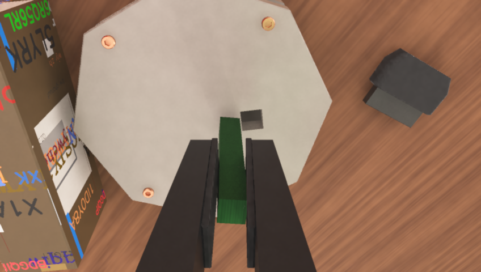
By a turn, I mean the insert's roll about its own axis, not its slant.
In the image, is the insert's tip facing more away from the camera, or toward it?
Away
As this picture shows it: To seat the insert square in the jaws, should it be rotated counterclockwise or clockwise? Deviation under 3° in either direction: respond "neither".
Counterclockwise
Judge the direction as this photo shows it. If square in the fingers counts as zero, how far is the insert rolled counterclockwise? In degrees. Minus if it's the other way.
-6
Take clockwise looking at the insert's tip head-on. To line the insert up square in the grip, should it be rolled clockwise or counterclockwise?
Clockwise
